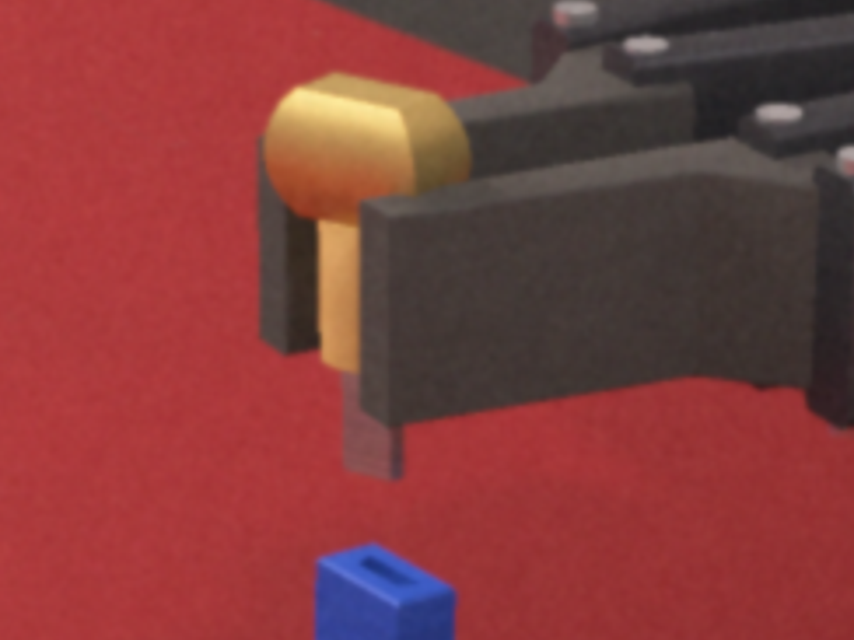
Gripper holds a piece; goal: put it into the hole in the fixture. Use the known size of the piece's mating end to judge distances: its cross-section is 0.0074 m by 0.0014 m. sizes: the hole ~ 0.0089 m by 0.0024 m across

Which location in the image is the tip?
(371,473)
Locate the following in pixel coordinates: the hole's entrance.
(386,572)
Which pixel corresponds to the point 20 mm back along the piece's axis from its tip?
(368,289)
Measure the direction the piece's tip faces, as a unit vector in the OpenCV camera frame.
[0.01, 0.92, 0.40]
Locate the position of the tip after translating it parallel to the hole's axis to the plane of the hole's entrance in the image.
(368,556)
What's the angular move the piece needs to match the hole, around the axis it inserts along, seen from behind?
17 degrees clockwise
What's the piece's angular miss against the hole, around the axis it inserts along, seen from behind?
17 degrees counterclockwise
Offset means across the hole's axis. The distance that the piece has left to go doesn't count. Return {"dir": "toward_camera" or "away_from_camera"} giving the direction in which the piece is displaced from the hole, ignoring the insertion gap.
{"dir": "away_from_camera"}
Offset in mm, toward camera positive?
-3.7 mm
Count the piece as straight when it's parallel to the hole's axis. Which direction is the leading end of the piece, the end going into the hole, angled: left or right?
right
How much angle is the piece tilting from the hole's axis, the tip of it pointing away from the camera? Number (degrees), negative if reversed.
0
